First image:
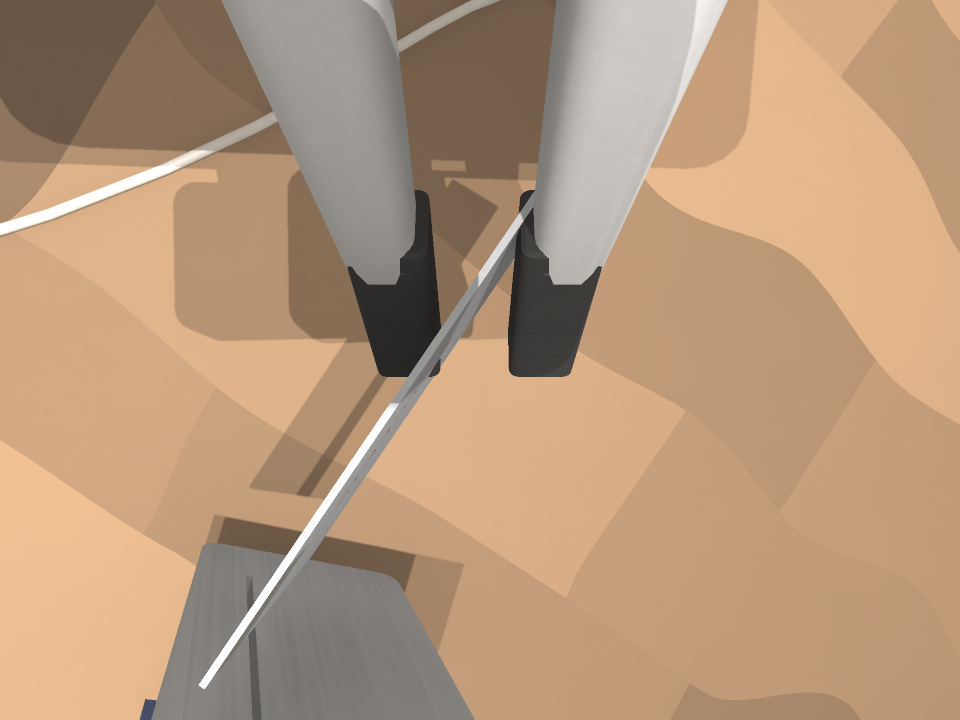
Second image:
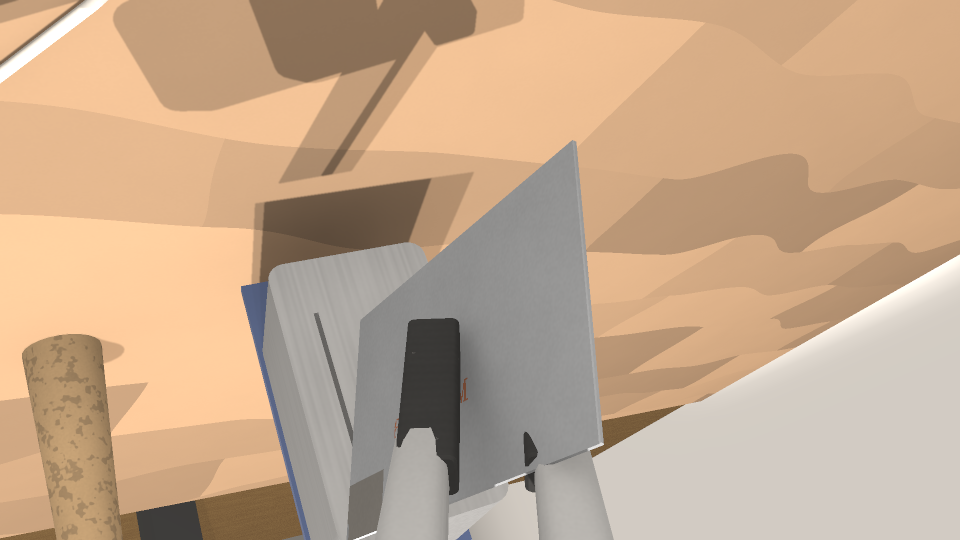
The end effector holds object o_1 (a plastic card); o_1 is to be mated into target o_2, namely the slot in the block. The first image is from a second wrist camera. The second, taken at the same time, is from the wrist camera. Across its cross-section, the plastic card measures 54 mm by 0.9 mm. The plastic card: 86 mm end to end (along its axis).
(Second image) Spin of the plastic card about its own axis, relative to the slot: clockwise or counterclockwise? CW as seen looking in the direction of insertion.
clockwise

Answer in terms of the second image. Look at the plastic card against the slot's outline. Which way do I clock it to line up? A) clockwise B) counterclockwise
B

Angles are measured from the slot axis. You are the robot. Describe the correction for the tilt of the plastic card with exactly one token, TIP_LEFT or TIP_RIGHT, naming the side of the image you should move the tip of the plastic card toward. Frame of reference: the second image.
TIP_RIGHT

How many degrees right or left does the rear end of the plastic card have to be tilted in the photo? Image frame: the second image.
17° left.

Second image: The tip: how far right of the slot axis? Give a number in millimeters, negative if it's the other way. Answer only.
3.9

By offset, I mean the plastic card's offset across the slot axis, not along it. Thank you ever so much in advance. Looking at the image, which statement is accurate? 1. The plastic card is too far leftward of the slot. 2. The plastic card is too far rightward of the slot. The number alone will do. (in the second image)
2

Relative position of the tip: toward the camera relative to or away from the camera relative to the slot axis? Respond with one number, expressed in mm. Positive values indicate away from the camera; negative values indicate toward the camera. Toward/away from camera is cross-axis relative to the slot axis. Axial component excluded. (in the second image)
-5.8
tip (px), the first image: (267, 606)
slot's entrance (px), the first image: (252, 637)
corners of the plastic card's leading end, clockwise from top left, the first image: (304, 557), (308, 559), (208, 685), (202, 680)
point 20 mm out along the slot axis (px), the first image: (286, 521)
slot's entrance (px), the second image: (343, 408)
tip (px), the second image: (355, 424)
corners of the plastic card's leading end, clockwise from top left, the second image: (359, 325), (362, 326), (350, 536), (346, 536)
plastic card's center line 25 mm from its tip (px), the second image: (405, 392)
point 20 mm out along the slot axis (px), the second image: (354, 378)
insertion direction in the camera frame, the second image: [-0.26, 0.49, 0.83]
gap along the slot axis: 8.3 mm
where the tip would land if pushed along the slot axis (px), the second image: (350, 435)
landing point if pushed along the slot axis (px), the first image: (252, 657)

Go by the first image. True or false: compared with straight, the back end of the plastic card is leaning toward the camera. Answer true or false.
true

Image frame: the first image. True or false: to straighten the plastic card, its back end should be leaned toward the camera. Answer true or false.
false
